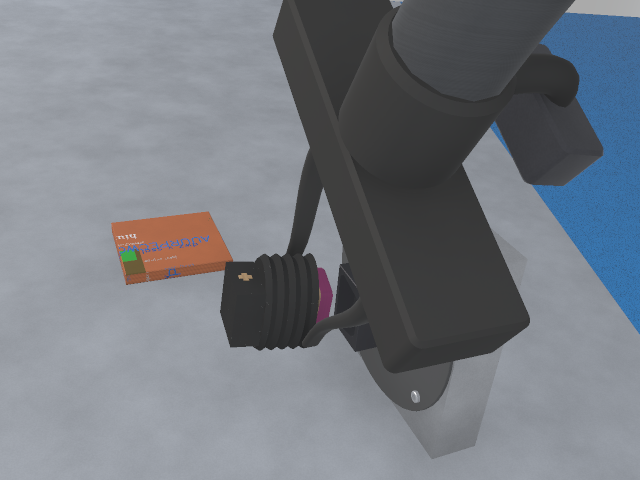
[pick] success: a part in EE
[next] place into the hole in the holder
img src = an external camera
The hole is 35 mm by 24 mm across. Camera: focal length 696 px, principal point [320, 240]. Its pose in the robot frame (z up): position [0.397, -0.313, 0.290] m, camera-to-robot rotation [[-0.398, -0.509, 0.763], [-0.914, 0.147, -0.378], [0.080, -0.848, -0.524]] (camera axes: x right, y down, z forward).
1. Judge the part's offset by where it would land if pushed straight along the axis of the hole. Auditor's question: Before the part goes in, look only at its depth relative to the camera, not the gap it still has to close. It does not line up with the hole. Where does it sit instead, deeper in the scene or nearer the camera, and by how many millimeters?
Nearer the camera, 3.4 mm

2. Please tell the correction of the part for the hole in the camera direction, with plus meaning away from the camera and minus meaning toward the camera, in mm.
+3.4 mm

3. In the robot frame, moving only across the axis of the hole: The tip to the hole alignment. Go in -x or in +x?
-x

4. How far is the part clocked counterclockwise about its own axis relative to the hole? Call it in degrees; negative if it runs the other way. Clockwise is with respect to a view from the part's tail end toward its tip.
1

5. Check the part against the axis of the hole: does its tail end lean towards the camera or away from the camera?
Away

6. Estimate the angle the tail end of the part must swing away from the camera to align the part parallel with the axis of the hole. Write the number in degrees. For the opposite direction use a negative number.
-2

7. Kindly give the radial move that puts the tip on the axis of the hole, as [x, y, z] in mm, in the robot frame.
[-1.7, 0.0, -7.3]

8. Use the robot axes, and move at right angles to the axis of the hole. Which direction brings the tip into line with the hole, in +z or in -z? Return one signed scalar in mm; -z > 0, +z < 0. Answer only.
7.3

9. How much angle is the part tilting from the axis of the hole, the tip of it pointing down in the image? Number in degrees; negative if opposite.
9

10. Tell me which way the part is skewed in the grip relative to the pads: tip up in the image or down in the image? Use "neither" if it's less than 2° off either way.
Down

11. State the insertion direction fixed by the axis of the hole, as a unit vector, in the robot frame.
[0.00, -1.00, 0.00]

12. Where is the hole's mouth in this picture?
[346, 308]

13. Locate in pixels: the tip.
[324, 300]

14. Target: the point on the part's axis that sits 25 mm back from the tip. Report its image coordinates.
[281, 302]

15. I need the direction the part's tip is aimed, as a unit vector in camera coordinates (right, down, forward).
[0.94, 0.00, 0.33]

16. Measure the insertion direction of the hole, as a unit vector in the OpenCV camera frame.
[0.91, -0.15, 0.38]

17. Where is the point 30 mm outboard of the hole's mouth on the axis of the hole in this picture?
[298, 318]

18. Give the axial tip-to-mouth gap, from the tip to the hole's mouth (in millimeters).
14.1 mm

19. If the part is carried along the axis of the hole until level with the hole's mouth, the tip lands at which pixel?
[346, 296]

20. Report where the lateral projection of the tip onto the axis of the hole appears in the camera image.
[324, 312]
